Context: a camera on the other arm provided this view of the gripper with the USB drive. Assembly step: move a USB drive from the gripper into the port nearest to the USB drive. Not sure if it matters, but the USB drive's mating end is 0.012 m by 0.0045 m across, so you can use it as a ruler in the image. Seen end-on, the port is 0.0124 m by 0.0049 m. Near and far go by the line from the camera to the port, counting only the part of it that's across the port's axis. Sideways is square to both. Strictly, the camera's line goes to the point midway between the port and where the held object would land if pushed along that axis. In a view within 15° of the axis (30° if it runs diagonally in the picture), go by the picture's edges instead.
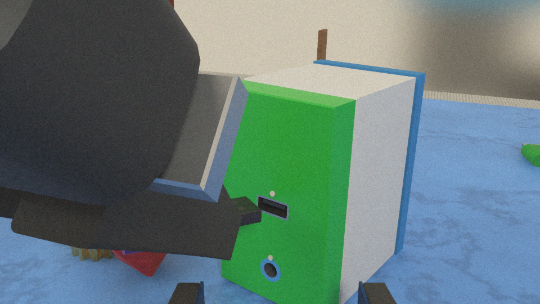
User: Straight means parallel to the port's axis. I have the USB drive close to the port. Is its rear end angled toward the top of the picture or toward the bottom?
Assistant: Top

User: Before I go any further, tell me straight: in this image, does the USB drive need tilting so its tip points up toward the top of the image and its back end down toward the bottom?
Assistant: Yes

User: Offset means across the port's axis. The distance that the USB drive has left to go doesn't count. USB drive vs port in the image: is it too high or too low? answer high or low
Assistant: high

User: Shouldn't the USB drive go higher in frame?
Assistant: No

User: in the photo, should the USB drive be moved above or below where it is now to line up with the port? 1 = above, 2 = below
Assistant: 2

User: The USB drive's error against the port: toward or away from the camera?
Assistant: Toward

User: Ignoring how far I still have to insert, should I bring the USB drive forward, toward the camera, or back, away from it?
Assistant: I should bring it back.

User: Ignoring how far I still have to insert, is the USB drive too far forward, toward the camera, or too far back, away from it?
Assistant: It's too far forward.

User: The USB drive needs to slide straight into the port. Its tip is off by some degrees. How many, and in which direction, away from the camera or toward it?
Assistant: 20 degrees, toward the camera.
